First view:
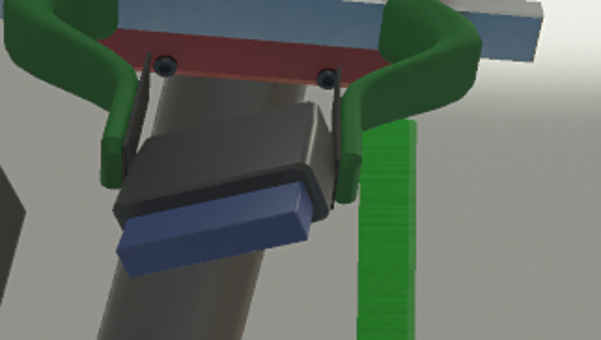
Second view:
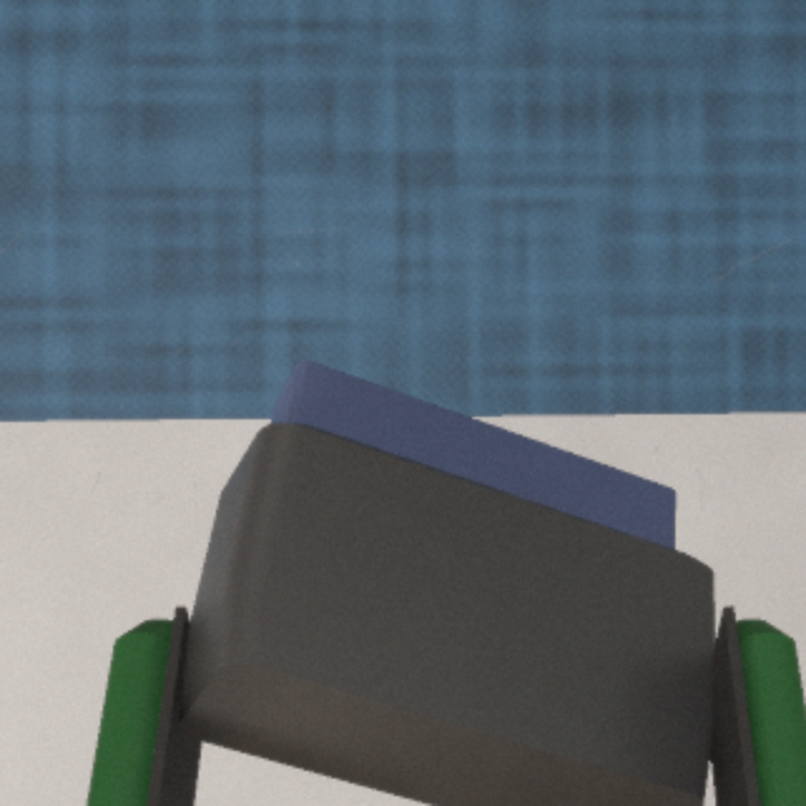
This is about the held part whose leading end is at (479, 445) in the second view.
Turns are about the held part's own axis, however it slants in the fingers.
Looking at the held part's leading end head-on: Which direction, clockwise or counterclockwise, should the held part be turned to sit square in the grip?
Clockwise
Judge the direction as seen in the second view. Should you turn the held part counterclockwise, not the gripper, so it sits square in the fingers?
Yes
